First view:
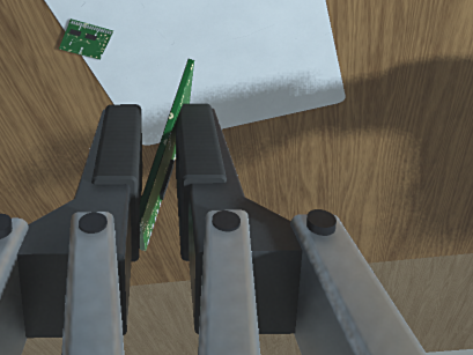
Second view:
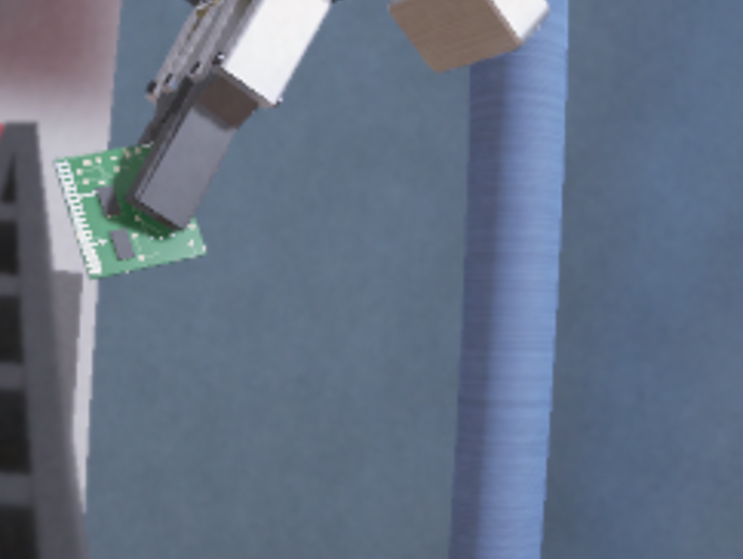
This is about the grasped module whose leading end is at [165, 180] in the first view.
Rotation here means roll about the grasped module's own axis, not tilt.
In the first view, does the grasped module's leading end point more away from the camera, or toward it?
Away
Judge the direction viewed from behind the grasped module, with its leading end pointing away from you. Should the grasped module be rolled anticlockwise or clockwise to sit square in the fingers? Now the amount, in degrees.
19° anticlockwise
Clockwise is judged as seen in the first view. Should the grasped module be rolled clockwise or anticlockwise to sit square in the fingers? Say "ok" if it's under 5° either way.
Anticlockwise
